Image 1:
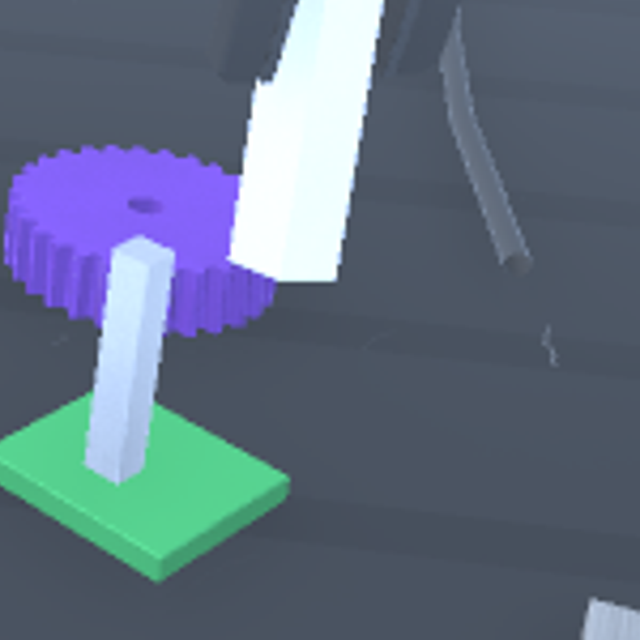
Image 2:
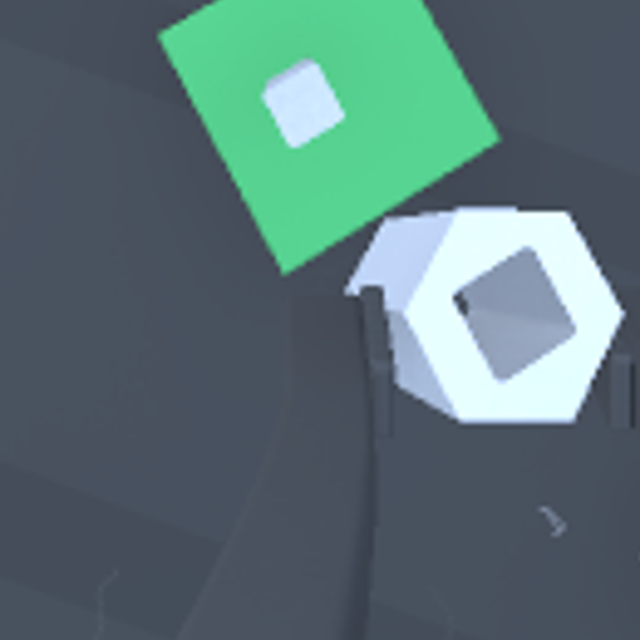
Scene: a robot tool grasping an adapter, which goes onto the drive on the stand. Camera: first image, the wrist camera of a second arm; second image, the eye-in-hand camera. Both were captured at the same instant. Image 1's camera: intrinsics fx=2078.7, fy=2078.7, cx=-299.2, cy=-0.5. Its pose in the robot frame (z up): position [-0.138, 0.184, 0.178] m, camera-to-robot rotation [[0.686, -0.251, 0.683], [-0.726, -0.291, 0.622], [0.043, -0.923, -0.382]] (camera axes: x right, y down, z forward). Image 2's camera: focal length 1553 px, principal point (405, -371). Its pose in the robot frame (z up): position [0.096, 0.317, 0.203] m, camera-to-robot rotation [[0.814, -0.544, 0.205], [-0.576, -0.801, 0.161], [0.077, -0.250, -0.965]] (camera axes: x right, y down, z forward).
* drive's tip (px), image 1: (144, 250)
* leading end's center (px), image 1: (283, 261)
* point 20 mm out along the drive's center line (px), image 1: (162, 121)
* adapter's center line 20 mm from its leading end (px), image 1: (307, 118)
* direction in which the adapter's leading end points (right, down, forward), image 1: [-0.08, 0.96, 0.25]
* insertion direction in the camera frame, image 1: [-0.04, 0.92, 0.38]
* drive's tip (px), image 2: (303, 105)
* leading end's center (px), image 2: (423, 296)
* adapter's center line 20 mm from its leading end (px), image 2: (460, 303)
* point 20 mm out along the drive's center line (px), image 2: (306, 116)
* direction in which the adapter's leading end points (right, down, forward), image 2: [-0.14, 0.37, 0.92]
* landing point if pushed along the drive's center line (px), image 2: (417, 285)
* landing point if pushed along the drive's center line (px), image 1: (275, 308)

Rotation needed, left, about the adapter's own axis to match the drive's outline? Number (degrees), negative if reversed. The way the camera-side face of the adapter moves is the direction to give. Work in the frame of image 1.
-1

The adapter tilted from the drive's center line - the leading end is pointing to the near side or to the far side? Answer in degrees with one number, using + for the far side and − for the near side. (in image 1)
-8

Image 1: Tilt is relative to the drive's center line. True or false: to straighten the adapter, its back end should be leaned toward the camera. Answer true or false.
true

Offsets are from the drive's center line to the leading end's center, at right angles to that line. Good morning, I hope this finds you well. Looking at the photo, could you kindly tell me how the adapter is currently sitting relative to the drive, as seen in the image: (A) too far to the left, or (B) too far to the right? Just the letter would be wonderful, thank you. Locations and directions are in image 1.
B

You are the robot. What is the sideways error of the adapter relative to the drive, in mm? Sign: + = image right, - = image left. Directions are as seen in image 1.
+18.3 mm

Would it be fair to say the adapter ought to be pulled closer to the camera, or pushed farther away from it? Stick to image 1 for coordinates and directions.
pushed

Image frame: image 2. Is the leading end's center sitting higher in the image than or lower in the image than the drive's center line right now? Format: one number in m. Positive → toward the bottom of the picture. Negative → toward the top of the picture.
0.0171

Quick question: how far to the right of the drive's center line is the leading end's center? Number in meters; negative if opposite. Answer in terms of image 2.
0.0116

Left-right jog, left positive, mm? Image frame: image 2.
11.6 mm
